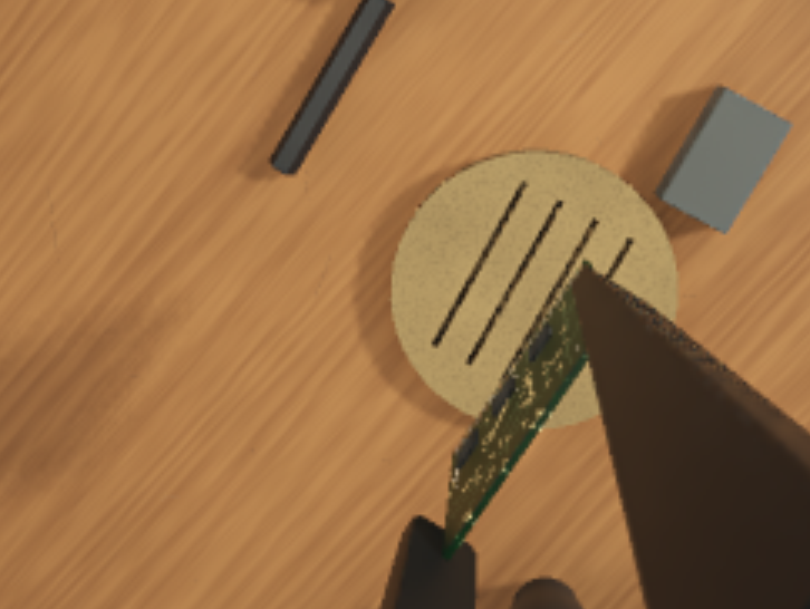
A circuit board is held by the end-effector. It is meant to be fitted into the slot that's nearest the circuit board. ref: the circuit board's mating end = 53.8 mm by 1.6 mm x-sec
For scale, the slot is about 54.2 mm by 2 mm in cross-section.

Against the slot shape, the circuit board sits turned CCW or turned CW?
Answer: CW
